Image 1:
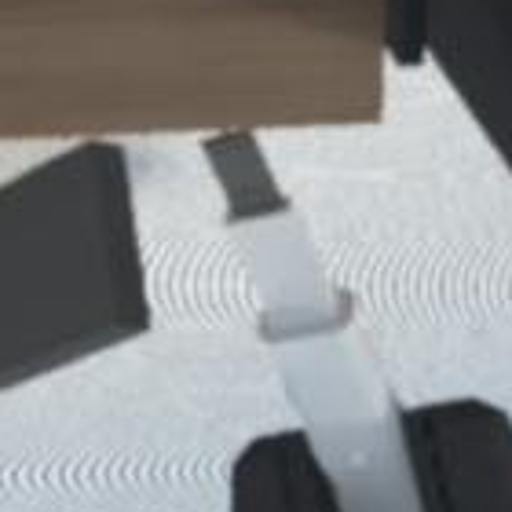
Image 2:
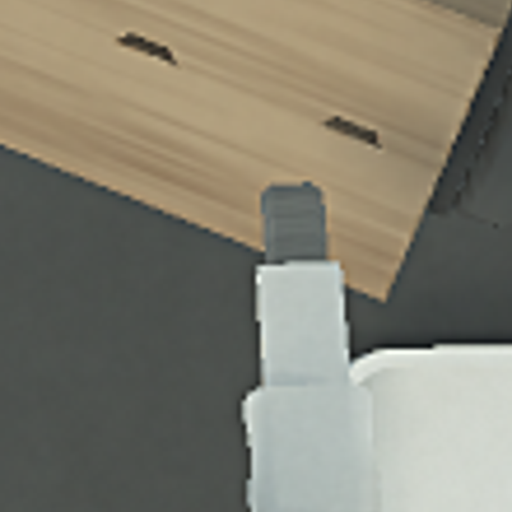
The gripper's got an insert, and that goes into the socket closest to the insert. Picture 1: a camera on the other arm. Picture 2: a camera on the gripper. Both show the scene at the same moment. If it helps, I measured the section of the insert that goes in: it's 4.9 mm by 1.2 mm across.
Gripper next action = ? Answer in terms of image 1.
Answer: Swing the insert's tail end 21° to the left and 8° toward the viewer, pivoting on its tip. Turn it 13° clockwise, as seen from its tail end. Move the insert 2.6 mm to the right. Then slide it straight in.
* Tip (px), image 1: (224, 137)
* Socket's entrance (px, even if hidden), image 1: (254, 46)
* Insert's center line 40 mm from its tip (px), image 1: (375, 467)
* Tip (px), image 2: (292, 187)
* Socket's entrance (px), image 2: (353, 131)
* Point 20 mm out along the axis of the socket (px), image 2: (281, 296)
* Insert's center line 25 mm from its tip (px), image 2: (312, 456)
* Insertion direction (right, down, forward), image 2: [0.31, -0.69, 0.65]
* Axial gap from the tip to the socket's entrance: 8.6 mm
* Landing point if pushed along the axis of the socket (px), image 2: (322, 120)
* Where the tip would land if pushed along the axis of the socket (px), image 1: (223, 47)
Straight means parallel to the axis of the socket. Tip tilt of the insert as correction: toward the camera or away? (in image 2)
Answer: As correction, the tip should be tilted 4° away from the camera.
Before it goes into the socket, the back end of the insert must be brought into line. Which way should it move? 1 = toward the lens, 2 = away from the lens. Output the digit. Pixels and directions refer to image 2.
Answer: 1
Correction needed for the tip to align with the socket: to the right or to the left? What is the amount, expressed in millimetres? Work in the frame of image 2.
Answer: Right, 2.6 mm
